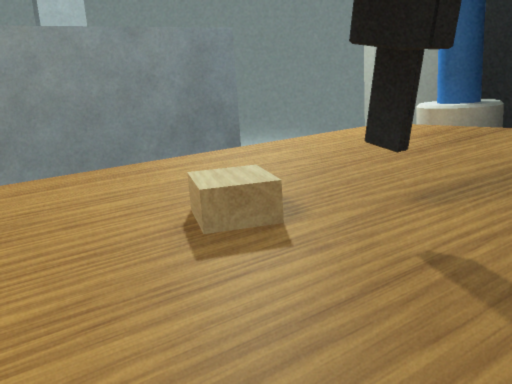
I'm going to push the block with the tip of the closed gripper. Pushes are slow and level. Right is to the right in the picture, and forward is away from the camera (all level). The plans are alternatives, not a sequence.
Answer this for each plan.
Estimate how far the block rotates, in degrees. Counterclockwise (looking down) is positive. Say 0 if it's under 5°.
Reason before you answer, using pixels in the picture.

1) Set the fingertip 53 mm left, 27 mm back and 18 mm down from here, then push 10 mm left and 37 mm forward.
Center of mass: (232, 195)
Path: (258, 215) to (235, 193)
The line of the push goes through the center of mass.
That leaves almost no lever to turn it.
Answer: 0

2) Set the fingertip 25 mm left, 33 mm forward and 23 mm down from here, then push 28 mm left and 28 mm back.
Center of mass: (232, 195)
Path: (316, 188) to (259, 206)
Looking along the push, its line passes 16 mm left of the center of mass.
Pushing on the left turns it clockwise.
Answer: -21
